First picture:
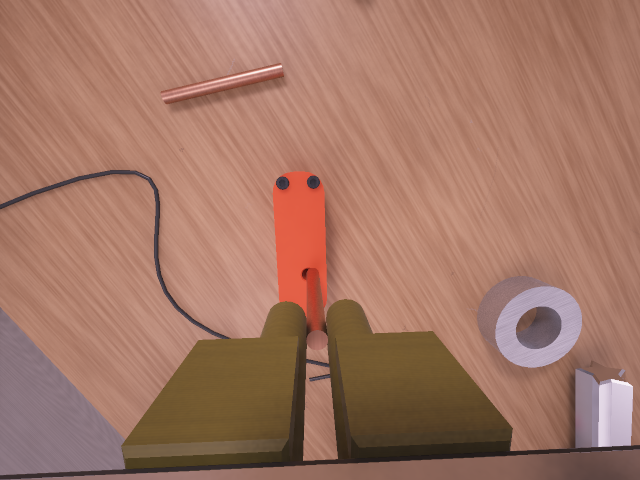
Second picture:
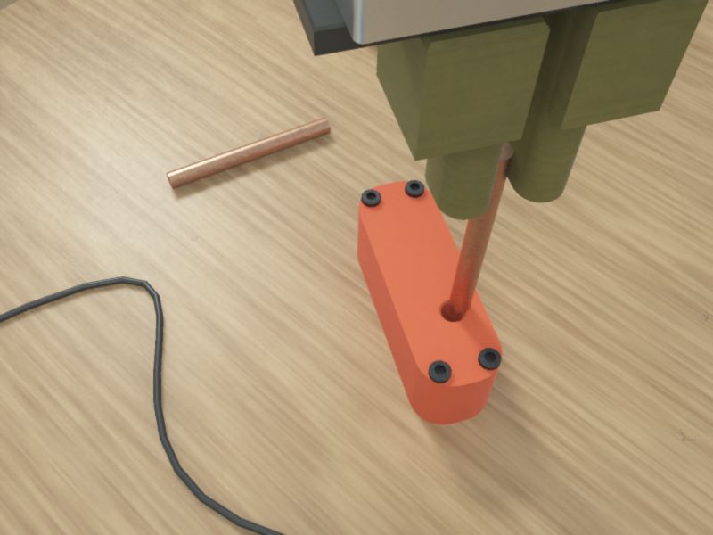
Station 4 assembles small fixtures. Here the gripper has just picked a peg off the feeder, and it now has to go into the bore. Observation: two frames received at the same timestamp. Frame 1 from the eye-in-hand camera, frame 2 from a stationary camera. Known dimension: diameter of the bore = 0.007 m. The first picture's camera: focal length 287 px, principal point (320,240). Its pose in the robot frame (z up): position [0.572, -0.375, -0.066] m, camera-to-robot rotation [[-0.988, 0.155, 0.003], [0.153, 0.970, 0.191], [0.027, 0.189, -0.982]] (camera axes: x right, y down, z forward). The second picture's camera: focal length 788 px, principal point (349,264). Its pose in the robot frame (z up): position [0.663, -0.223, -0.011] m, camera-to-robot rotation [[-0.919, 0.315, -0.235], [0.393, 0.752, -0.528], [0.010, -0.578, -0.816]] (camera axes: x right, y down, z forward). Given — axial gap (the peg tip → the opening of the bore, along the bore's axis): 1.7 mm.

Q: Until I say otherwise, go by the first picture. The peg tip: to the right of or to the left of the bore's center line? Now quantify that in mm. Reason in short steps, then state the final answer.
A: Tip at (312,273), bore at (308,274)
Gap along the axis ≈ 1.7 mm
Pushed straight in, it lands at (312,272)
Its miss has a component of 4.5 px to the right
Scale that way ≈ 1.84 px/mm
Offset = 4.5 / 1.84 = 2.4 mm
=> right, 2.4 mm
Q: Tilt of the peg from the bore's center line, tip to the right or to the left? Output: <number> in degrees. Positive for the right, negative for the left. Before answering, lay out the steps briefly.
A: Tip at (312,273)
50 mm back along its center line: (315,315)
If it were straight, that would be at (313,315)
The difference has a component of 2.4 px to the right
At about 2.73 px/mm, that's 2.4 / 2.73 = 0.9 mm
Its rear end leans asin(0.9 / 50) = 1° that way, so its tip points to the left
=> -1
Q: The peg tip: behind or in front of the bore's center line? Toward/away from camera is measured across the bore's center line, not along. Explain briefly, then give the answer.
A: The first picture: tip at (312,273), bore at (308,274)
The second picture: tip at (459,303), bore at (452,311)
Let g be the gap along the axis, d the offset away from the first picture's camera, and s the offset to the right in the first picture
s ≈ 2.4 mm
In the first picture it looks -0.6 mm out along the axis: 0.31 g + 0.95 d - 0.02 s = -0.6
In the second picture it looks 2.7 mm out along the axis: 0.54 g - 0.74 d + 0.39 s = 2.7
Solving: g = 1.7 mm, d = -1.1 mm
=> in front
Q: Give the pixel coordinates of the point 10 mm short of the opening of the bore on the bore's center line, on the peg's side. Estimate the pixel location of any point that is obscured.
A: (308,280)
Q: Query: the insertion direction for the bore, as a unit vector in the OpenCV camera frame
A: [-0.03, -0.19, 0.98]
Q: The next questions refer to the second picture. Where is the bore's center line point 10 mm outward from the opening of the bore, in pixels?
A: (456,293)
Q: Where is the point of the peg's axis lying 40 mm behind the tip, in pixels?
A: (480,221)
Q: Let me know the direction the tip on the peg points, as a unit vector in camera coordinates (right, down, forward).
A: [-0.03, 0.58, 0.81]
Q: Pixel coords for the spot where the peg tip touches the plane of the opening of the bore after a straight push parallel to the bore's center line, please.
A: (458,306)
